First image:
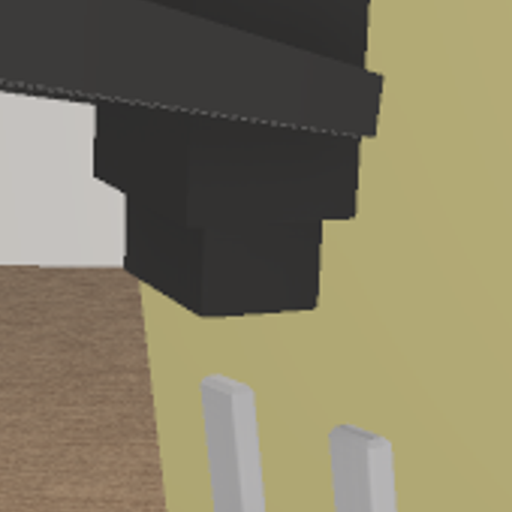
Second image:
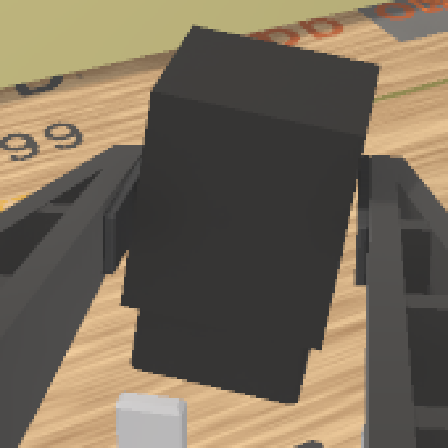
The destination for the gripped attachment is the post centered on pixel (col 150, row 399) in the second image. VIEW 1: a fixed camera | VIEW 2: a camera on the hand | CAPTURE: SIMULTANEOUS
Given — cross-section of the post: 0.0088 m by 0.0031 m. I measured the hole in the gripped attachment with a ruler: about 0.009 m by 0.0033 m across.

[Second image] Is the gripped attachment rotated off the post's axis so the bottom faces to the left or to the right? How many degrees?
9 degrees left

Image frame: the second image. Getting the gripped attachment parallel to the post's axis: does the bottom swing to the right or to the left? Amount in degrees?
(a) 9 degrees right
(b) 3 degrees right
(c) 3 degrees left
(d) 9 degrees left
a

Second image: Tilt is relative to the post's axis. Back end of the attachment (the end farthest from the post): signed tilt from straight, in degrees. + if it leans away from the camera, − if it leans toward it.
3°

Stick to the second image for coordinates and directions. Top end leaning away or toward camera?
away

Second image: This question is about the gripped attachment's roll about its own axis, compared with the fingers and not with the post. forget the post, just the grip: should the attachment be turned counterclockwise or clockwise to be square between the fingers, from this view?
counterclockwise

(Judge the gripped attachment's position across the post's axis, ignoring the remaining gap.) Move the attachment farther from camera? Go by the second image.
Yes

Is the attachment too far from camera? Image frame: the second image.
No

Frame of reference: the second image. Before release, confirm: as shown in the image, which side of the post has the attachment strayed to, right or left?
Right
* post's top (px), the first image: [225, 380]
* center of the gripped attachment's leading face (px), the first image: [219, 289]
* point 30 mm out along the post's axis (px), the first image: [197, 113]
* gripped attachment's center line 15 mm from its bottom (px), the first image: [224, 149]
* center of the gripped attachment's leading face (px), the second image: [224, 352]
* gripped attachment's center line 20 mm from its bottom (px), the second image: [250, 205]
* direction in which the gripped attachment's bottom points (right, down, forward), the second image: [-0.17, 0.93, 0.32]
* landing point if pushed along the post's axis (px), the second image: [225, 435]
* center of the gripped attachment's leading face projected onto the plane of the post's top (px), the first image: [231, 403]

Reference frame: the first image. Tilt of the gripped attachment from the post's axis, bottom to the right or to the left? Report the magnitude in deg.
8 degrees left

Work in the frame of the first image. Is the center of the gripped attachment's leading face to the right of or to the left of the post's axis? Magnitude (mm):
0.3 mm right
